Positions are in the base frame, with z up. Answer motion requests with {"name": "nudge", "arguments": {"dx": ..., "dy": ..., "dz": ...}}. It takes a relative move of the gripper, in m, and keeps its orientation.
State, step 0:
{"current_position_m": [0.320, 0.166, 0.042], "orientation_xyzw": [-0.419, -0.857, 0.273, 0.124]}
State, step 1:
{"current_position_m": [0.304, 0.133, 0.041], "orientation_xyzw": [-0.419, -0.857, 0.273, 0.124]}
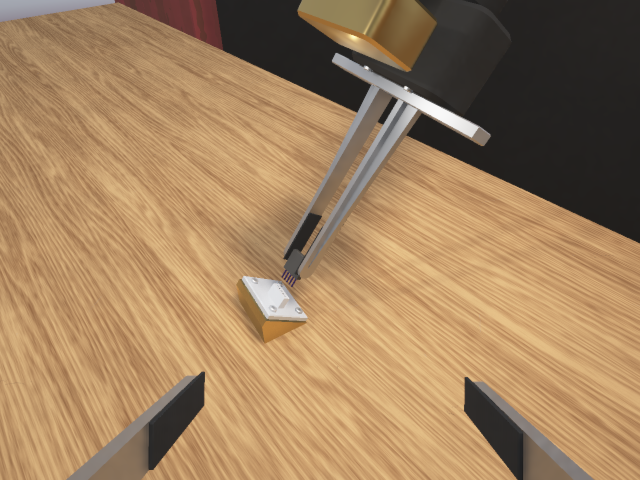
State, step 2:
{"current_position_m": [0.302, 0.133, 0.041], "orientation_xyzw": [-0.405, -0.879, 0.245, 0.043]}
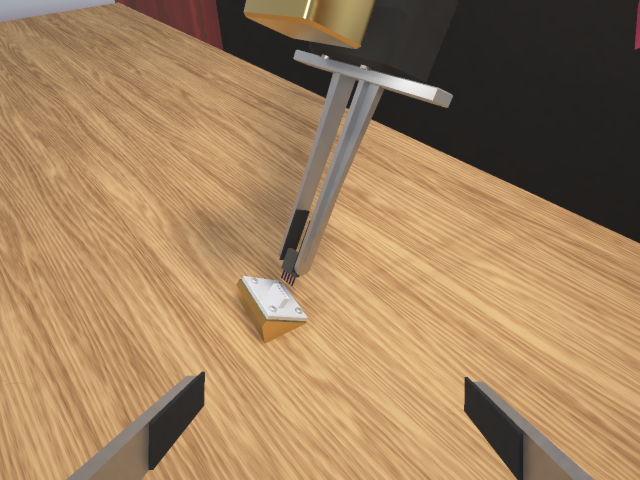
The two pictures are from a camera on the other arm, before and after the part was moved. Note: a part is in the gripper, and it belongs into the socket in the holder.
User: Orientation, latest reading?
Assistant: [-0.405, -0.879, 0.245, 0.043]
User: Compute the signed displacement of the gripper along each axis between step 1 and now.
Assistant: [-0.002, 0.000, 0.000]
